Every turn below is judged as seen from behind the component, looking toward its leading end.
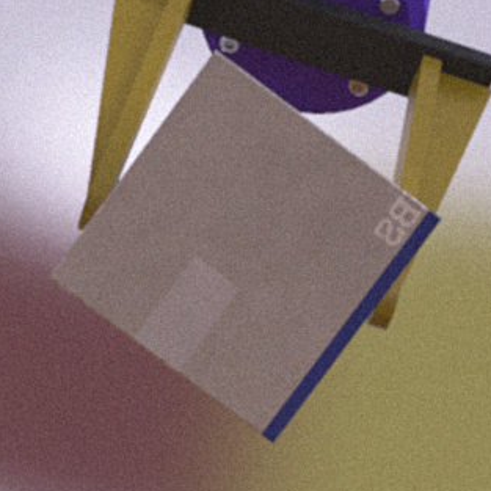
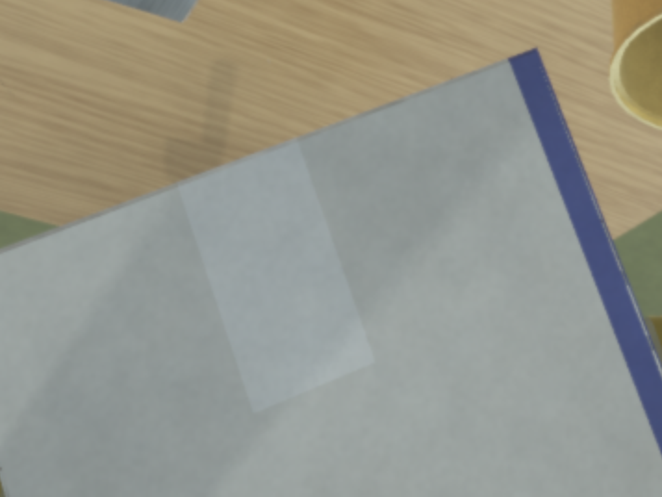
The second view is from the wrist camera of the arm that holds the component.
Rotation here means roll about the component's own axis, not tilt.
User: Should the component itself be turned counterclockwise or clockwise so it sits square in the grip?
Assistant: Clockwise
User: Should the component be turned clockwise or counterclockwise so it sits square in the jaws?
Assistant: Clockwise
